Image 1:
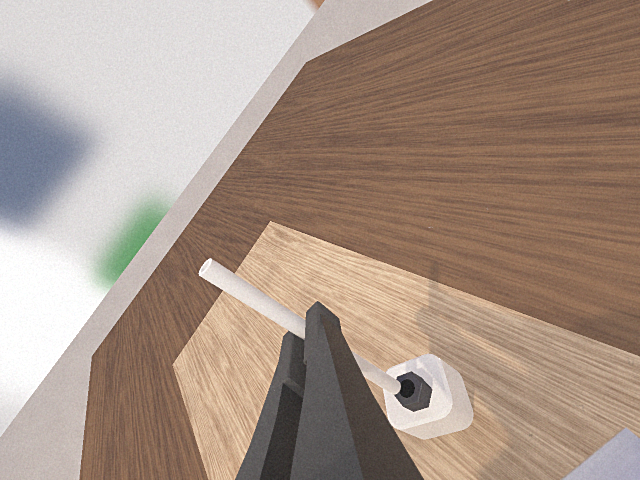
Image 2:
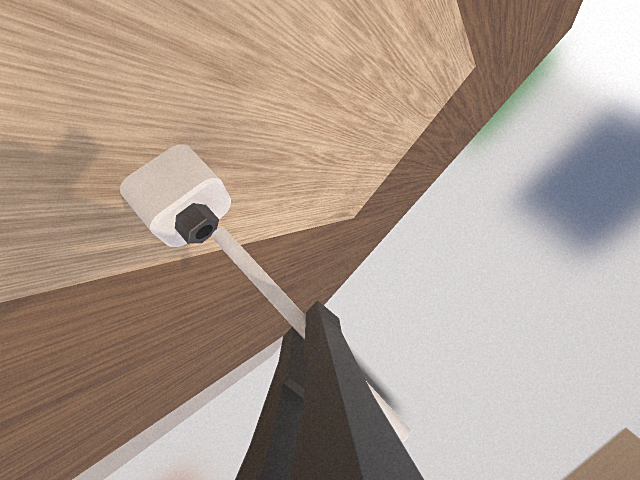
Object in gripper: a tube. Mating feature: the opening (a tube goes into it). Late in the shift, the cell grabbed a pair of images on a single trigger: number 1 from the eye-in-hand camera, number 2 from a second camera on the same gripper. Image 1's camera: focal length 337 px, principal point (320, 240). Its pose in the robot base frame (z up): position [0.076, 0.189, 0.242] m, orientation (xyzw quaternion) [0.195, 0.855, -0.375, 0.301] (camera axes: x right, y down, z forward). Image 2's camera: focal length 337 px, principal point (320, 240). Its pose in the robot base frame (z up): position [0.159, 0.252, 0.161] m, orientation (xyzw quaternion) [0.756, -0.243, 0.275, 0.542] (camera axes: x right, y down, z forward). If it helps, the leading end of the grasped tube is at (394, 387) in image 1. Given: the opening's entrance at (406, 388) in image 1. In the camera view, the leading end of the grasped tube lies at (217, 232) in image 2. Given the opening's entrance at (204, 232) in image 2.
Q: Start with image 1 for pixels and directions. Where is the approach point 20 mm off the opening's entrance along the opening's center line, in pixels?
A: (384, 376)
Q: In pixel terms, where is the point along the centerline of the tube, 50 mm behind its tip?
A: (327, 344)
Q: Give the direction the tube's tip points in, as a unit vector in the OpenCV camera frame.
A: [0.68, 0.57, 0.47]
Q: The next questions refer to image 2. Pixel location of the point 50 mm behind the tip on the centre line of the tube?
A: (293, 315)
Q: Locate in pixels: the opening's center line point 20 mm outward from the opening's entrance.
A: (231, 263)
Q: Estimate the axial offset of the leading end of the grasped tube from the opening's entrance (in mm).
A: 3.9 mm
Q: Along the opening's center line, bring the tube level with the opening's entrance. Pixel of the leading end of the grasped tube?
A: (212, 226)
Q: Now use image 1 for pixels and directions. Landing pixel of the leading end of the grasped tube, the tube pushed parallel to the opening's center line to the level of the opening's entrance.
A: (399, 389)
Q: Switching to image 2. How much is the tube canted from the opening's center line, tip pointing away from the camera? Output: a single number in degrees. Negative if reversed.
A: -4.7
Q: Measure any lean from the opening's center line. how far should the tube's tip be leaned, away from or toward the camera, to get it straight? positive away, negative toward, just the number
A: +4.7°
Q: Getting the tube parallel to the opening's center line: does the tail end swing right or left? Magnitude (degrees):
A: Left, 1.1°
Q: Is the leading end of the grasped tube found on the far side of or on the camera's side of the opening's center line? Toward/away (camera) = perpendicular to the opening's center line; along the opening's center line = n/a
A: Far side
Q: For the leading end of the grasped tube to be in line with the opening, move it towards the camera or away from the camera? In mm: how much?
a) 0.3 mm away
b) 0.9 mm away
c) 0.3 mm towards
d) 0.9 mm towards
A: d
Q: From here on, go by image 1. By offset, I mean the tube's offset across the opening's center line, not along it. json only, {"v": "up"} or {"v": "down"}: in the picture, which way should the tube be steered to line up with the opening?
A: {"v": "up"}
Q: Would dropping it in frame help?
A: No
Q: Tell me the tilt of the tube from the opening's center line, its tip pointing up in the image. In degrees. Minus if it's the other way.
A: -2.8
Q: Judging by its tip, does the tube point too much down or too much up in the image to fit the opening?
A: down
